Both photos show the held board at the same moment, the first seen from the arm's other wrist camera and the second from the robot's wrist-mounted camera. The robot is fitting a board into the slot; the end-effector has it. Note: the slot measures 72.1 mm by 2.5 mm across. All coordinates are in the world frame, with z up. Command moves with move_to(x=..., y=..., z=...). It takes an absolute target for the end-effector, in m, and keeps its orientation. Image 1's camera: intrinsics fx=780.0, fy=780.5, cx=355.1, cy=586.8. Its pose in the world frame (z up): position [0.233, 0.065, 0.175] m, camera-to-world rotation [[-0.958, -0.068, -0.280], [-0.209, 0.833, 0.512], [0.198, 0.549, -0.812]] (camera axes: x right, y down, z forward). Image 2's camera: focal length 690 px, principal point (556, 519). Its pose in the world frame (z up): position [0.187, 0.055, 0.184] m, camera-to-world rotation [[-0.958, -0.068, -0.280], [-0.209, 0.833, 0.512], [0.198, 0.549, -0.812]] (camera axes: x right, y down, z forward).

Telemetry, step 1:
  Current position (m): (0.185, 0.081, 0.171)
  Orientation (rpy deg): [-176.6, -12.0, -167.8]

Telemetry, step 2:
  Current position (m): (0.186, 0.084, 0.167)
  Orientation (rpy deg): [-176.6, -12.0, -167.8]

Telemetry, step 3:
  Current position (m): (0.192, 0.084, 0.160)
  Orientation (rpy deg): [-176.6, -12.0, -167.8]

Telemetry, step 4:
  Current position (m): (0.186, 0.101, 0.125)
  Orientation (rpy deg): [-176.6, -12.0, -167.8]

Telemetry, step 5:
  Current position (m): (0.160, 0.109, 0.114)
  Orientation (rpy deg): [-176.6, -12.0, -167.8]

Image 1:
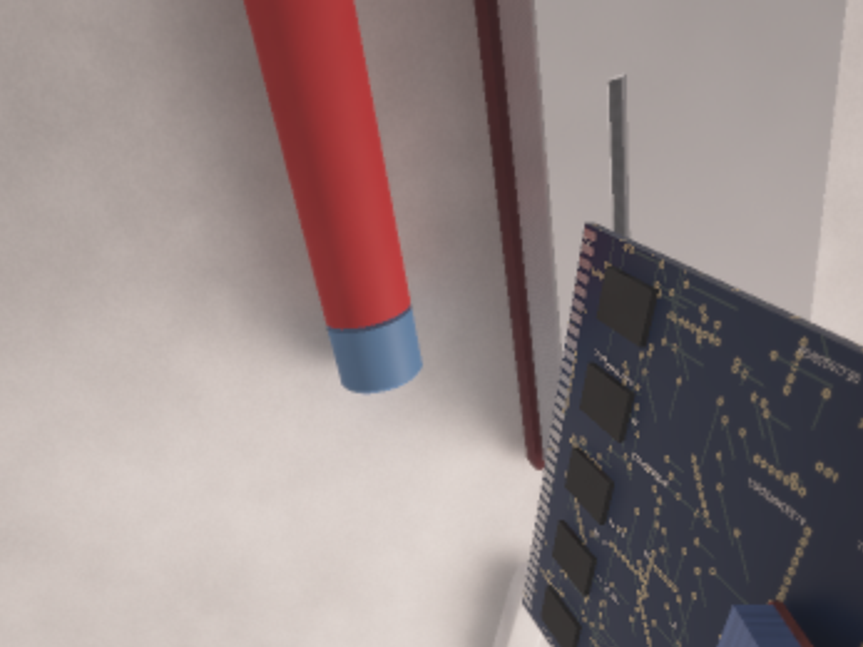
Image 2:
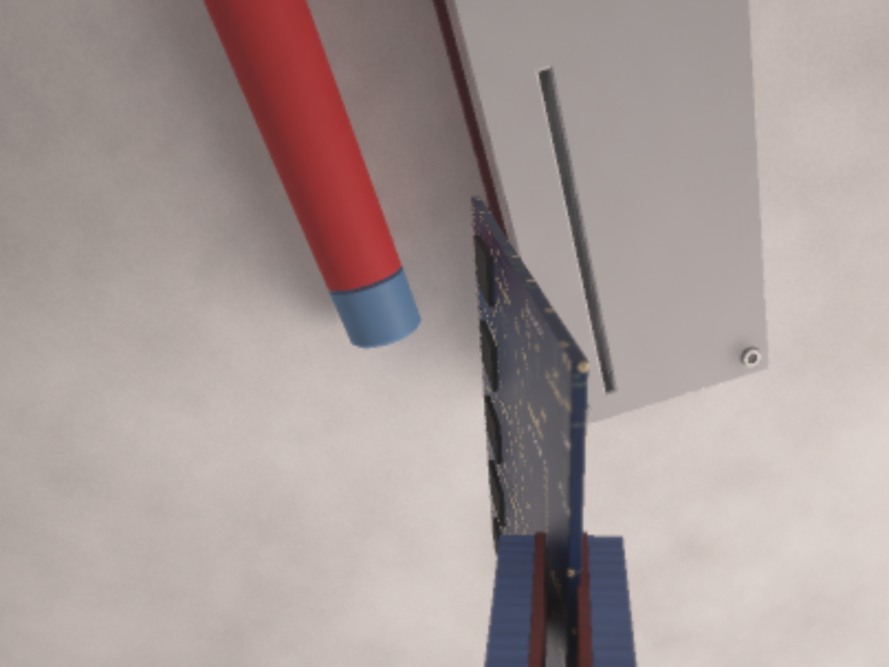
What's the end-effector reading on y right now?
0.109

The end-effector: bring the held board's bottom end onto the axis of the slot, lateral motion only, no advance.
move_to(x=0.138, y=0.086, z=0.114)

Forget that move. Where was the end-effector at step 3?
(0.192, 0.084, 0.160)

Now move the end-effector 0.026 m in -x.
move_to(x=0.134, y=0.109, z=0.114)
